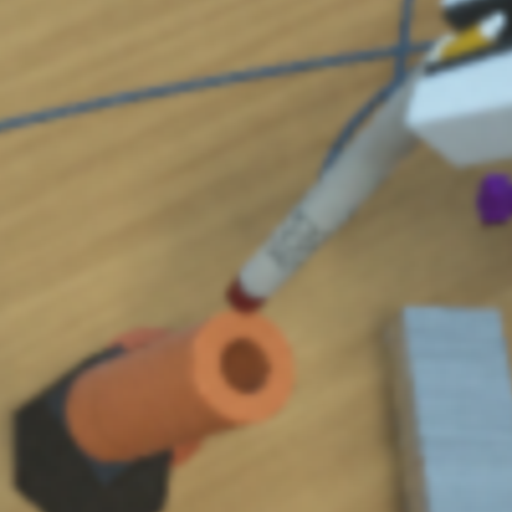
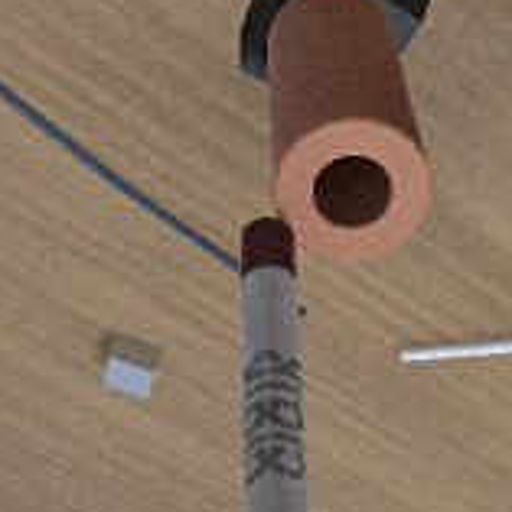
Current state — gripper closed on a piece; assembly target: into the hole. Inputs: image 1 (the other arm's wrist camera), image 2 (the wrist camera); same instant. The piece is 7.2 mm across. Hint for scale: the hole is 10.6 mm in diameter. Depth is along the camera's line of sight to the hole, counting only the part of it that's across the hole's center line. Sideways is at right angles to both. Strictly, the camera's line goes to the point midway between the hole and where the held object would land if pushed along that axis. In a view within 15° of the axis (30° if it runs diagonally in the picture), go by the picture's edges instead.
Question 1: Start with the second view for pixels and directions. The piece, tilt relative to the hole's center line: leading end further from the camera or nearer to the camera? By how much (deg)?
Nearer, 14°

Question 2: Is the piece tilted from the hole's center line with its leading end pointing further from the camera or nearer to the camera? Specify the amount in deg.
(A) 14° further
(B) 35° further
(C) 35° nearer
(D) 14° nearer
D

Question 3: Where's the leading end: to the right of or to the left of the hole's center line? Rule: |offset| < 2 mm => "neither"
Left

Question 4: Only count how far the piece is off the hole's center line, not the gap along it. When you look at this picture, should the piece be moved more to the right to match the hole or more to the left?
right

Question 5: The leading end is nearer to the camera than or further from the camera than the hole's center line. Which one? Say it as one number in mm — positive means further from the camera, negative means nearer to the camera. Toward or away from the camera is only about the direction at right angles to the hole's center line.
+4.4

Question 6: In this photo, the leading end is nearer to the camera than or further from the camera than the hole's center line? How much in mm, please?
Further, 4.4 mm
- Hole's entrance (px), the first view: (246, 365)
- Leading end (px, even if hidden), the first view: (243, 297)
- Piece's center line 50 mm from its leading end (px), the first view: (338, 194)
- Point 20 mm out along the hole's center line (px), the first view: (305, 344)
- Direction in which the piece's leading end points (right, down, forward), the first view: [-0.14, 0.21, 0.97]
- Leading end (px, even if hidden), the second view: (267, 232)
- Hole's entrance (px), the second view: (352, 192)
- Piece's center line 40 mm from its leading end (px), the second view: (275, 464)
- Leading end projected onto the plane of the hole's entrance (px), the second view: (267, 229)
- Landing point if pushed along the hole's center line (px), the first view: (241, 298)
